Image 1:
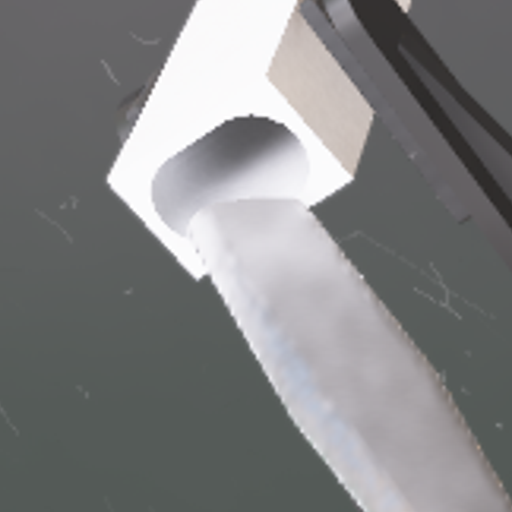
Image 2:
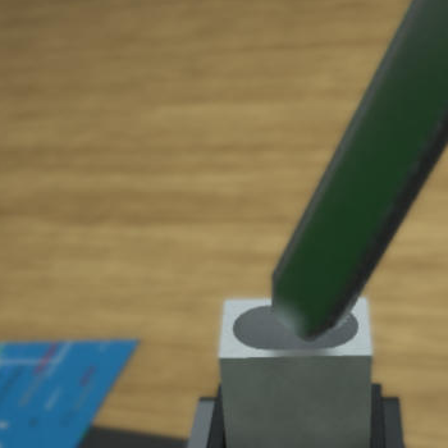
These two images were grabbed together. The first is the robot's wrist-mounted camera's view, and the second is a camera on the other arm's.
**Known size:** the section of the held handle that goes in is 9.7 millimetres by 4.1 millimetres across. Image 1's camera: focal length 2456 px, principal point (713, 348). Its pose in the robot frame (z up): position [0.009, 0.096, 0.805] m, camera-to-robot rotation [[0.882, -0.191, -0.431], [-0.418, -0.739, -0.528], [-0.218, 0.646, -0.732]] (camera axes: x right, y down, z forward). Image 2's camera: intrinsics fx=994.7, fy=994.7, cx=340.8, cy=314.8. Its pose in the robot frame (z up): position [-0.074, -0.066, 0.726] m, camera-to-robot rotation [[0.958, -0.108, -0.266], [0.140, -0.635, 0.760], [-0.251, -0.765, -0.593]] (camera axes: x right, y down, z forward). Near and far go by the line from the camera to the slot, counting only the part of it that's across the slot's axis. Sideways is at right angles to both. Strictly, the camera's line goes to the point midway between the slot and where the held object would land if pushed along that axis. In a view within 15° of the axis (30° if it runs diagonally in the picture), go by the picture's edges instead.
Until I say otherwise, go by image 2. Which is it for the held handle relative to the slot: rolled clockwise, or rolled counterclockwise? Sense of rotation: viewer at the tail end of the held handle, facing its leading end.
clockwise
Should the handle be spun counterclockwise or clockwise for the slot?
Counterclockwise
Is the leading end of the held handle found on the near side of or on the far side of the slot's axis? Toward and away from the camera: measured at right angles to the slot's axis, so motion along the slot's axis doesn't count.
near side
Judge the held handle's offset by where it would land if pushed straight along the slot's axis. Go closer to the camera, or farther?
Farther.
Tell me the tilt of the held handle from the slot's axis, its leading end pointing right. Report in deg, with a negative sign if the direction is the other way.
-24.9
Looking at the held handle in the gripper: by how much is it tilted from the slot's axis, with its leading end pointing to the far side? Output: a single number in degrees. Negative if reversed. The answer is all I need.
2.0
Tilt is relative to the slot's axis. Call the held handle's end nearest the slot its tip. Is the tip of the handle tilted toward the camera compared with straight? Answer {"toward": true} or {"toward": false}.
{"toward": false}
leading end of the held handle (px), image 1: (242, 214)
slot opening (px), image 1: (229, 180)
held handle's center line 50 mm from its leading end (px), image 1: (373, 408)
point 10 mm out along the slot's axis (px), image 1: (204, 240)
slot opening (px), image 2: (295, 326)
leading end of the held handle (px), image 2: (293, 324)
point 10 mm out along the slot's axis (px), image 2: (293, 250)
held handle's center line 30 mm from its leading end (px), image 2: (421, 91)
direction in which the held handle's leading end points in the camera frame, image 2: [-0.42, 0.73, 0.53]
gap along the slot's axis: 2 mm
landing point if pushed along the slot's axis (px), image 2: (293, 338)
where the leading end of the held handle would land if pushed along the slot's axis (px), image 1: (246, 202)
